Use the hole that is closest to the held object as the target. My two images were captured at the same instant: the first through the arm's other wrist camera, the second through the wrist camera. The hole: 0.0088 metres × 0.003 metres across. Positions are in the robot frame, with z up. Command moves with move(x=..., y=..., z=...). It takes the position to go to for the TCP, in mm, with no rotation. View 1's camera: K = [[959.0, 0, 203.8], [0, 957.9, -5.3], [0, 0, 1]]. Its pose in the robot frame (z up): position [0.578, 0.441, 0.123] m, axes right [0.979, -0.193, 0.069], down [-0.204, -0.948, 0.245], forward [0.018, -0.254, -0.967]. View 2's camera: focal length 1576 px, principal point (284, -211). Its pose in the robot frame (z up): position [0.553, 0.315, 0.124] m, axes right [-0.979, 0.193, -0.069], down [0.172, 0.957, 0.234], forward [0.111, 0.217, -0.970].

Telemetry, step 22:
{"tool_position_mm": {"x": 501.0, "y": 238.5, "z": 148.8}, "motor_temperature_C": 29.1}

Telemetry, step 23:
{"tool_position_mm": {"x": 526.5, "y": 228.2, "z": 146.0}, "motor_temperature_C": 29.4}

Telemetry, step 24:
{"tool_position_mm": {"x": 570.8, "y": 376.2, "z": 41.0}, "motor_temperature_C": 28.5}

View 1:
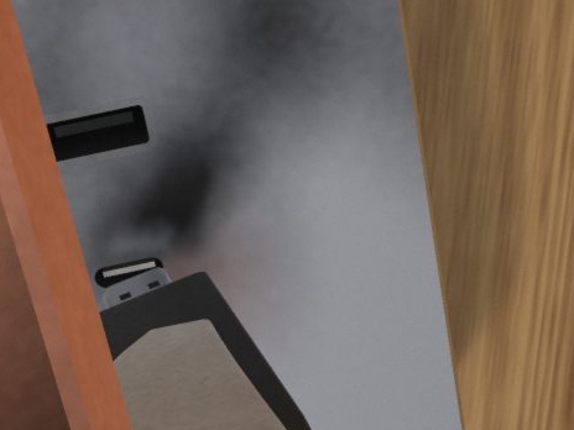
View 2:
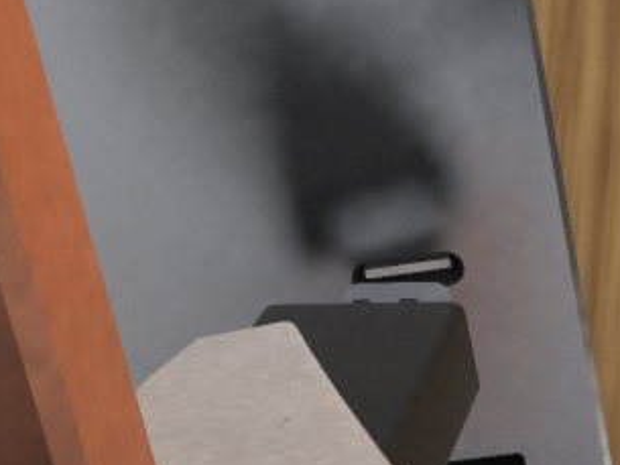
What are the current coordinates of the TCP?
{"x": 570.8, "y": 376.2, "z": 41.0}
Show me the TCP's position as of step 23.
{"x": 526.5, "y": 228.2, "z": 146.0}
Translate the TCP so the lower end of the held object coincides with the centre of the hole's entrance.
move(x=570.1, y=376.2, z=38.0)
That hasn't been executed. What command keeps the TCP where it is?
move(x=570.8, y=376.2, z=41.0)
